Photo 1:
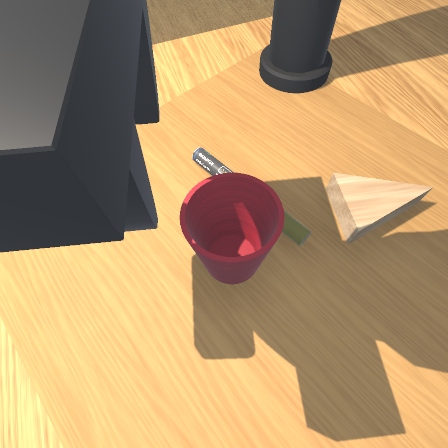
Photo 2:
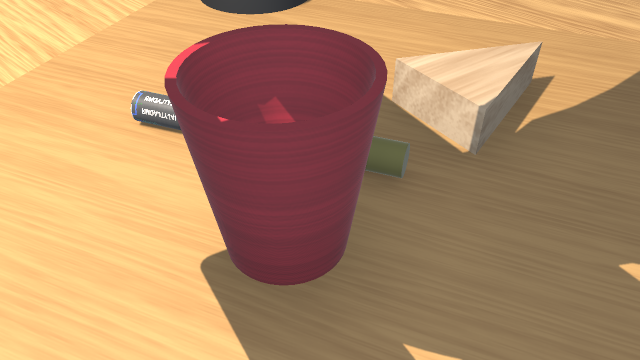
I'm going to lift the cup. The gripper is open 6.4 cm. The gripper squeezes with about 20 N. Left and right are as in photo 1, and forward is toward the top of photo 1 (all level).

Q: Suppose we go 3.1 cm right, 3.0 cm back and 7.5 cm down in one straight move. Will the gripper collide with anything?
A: Yes
